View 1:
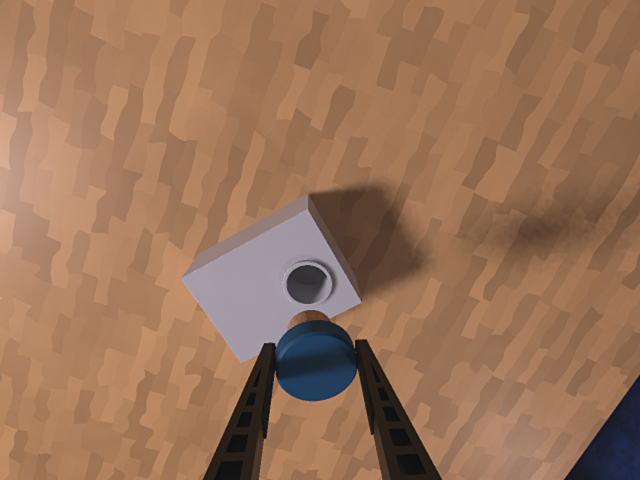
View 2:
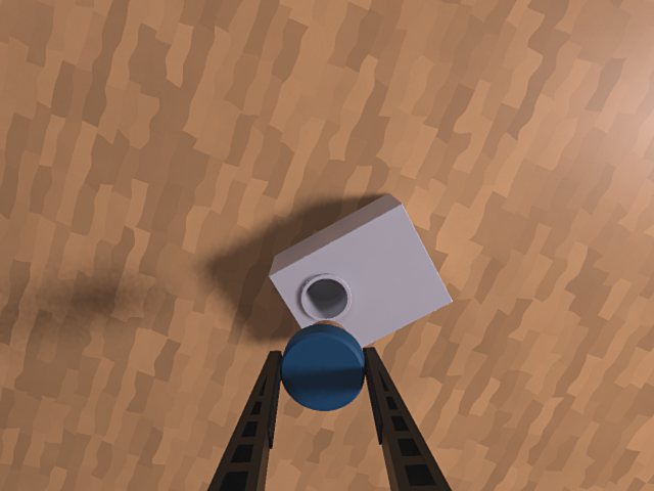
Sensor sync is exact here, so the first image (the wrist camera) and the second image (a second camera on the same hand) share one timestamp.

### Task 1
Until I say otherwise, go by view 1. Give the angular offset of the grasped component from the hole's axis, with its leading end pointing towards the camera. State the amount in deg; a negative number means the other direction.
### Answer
2.6
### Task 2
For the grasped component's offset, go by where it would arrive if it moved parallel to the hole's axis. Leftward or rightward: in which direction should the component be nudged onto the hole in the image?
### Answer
Leftward
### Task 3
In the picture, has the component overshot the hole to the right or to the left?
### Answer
It has overshot to the right.
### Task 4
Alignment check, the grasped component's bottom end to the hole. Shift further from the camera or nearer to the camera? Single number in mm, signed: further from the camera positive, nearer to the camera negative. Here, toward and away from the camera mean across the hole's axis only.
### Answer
0.1
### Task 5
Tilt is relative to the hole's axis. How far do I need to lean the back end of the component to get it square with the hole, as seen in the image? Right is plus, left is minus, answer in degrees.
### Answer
-6.0°
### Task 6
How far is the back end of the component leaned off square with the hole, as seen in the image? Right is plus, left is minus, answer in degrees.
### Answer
6.0°
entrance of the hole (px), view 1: (307, 284)
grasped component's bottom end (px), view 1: (309, 329)
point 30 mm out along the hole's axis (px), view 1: (307, 312)
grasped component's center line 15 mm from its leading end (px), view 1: (314, 351)
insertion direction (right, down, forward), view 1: [-0.02, -0.29, 0.96]
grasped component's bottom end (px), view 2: (327, 341)
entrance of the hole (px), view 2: (326, 298)
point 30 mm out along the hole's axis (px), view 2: (328, 325)
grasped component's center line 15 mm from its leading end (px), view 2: (324, 359)
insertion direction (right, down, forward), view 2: [-0.01, -0.24, 0.97]
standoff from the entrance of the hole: 44.5 mm
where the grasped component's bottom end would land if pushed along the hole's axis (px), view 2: (324, 299)
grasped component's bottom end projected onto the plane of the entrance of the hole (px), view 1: (309, 284)
